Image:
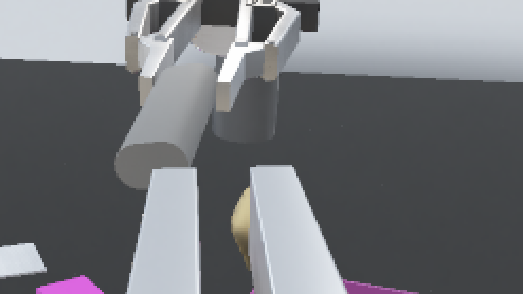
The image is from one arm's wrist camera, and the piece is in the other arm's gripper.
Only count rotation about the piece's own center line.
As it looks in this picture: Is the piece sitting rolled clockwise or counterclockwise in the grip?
counterclockwise
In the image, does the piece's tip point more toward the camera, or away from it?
toward
